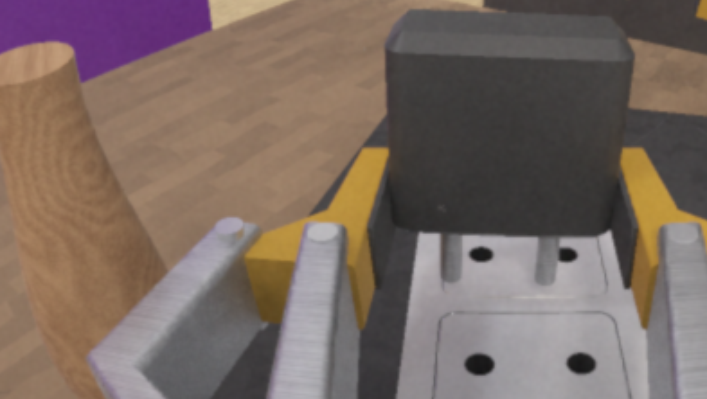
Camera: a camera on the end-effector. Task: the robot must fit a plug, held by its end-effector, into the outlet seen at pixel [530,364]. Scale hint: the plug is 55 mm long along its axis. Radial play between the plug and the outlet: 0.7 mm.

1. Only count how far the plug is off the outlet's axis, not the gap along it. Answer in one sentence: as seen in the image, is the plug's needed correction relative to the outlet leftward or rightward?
Its needed correction is rightward.

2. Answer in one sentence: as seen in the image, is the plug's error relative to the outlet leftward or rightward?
Its error is leftward.

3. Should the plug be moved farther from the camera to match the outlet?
No
